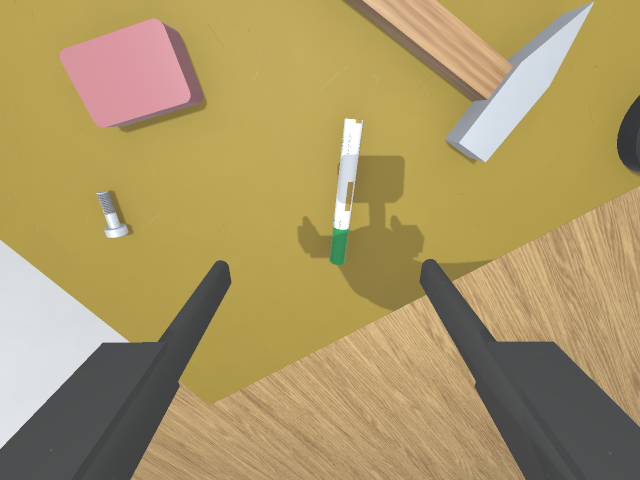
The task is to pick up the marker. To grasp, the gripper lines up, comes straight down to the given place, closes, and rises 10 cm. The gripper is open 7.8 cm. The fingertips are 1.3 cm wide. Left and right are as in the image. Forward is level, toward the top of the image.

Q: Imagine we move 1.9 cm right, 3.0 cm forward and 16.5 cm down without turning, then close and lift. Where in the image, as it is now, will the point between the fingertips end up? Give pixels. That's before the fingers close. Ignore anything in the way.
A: (345, 149)

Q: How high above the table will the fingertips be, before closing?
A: 0.6 cm

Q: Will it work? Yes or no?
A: Yes

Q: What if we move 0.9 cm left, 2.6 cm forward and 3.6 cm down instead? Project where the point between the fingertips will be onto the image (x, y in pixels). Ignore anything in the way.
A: (305, 189)

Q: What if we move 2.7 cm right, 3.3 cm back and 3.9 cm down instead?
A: (370, 287)
